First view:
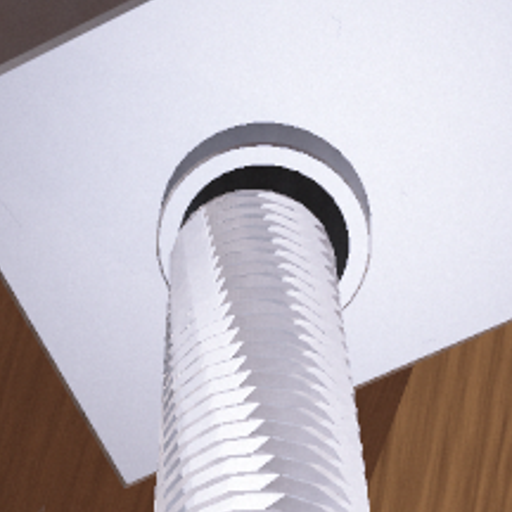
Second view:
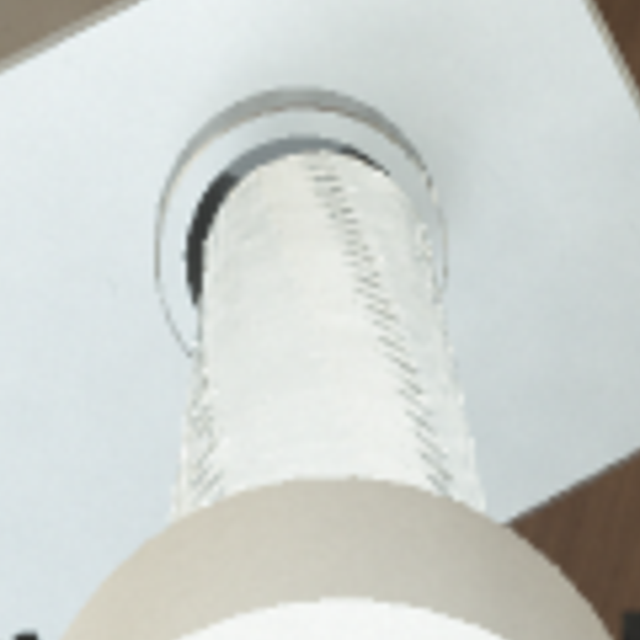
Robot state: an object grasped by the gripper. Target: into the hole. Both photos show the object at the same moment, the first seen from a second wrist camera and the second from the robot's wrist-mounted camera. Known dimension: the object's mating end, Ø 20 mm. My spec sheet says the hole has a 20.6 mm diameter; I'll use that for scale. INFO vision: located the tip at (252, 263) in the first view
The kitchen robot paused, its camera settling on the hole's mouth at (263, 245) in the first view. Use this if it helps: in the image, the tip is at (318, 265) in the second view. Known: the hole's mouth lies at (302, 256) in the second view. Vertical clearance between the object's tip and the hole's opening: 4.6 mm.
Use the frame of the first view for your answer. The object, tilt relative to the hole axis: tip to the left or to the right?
left
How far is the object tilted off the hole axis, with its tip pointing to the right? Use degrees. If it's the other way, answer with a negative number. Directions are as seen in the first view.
-3
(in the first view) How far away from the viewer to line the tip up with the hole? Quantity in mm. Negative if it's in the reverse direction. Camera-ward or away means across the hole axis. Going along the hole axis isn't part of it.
-0.6
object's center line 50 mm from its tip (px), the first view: (259, 466)
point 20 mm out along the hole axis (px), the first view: (258, 312)
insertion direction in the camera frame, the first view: [0.06, -0.43, 0.90]
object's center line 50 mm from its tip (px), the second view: (324, 459)
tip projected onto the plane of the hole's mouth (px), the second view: (315, 251)
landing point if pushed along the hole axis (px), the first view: (253, 249)
